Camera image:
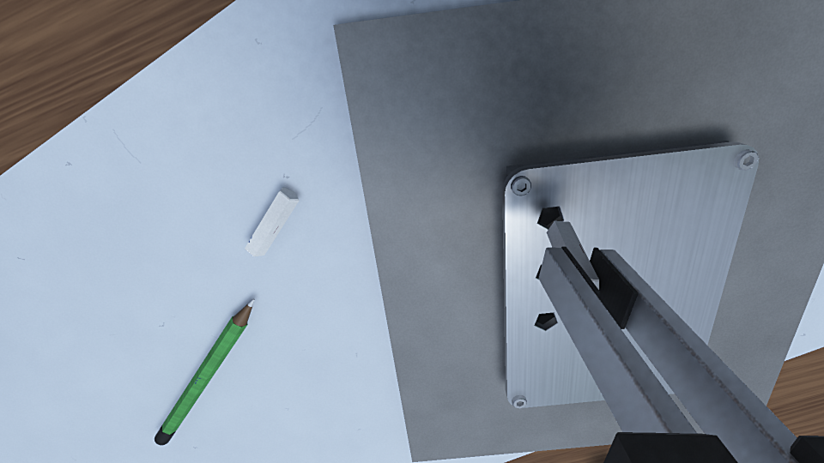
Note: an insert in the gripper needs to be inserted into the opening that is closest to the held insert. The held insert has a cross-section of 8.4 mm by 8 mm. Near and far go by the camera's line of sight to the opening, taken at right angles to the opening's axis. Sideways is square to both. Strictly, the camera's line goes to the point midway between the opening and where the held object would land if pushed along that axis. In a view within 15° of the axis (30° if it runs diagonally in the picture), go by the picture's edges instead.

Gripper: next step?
Swing the insert's back end 9° right and 3° to the near side, pivoting on its tip. Roll it 10° counterclockwise, as seen from its back end. Then slide it straight in.

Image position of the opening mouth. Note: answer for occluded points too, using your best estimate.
(550, 217)

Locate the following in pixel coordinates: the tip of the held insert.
(559, 229)

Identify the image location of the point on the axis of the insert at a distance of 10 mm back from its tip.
(566, 246)

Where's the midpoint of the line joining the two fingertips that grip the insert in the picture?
(574, 263)

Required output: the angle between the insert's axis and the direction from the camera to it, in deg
36

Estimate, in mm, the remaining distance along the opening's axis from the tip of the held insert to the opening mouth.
10.2 mm

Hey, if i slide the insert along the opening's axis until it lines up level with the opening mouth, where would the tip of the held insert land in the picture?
(549, 217)

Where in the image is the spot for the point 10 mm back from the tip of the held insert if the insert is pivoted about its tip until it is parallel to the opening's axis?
(570, 242)

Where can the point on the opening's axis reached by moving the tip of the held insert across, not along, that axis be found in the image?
(560, 229)
